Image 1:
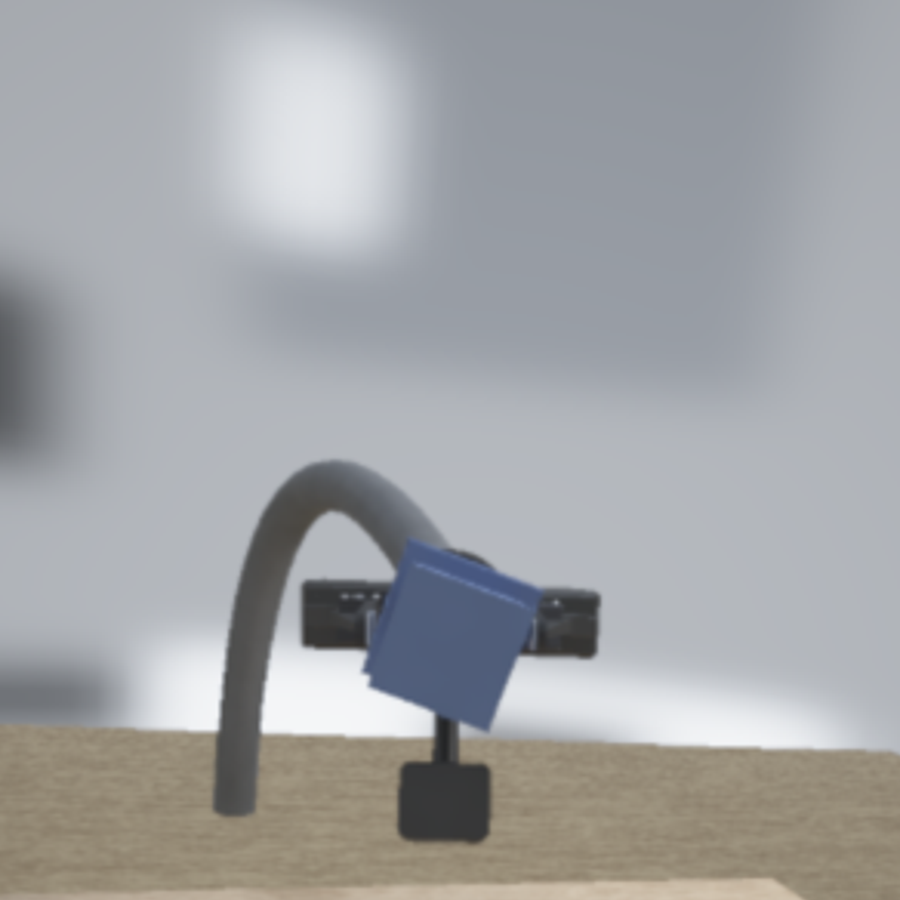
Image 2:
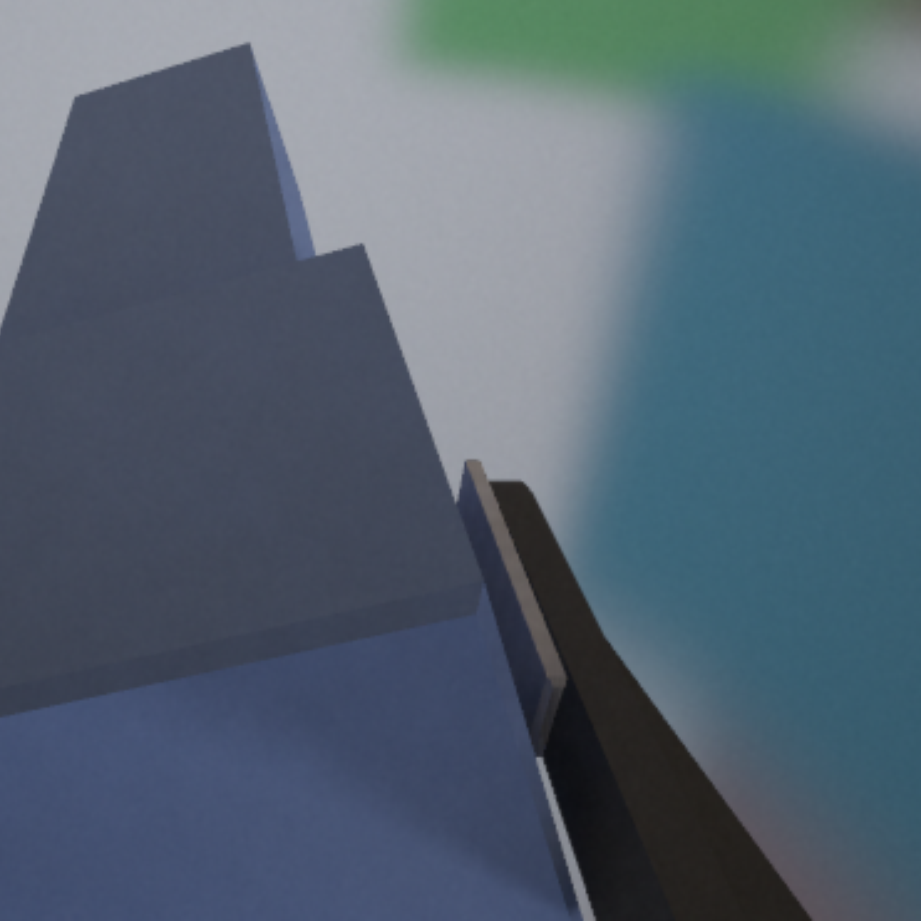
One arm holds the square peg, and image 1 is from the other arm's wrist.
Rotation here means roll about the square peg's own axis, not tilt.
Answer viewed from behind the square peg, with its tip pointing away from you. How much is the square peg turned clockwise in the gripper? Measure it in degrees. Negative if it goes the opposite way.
-19

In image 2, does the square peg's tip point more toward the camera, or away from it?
away
